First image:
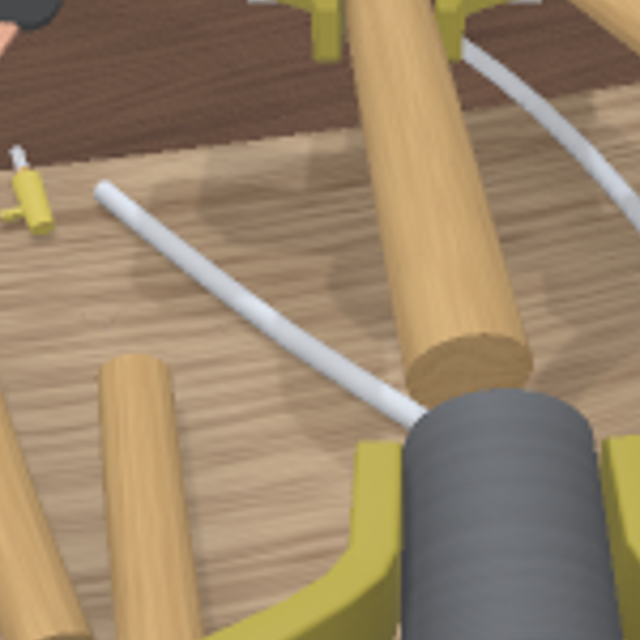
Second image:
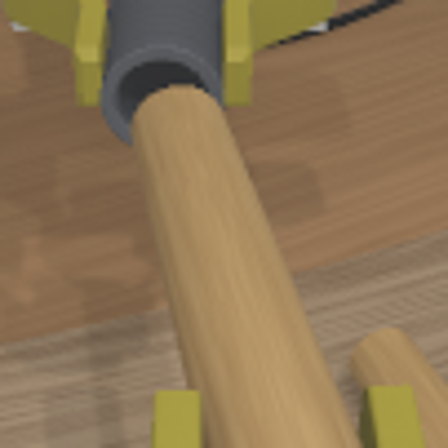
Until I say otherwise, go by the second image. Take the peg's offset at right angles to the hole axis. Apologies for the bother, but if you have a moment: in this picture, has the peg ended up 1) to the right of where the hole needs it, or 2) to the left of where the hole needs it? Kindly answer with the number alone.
1

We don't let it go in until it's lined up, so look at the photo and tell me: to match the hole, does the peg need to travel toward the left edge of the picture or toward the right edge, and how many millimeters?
Toward the left edge, 3.2 mm

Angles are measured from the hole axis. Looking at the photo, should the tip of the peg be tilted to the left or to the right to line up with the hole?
To the right.

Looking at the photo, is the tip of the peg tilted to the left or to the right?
To the left.

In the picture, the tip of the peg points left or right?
left

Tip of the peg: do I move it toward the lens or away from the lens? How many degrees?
Toward the lens, 6°
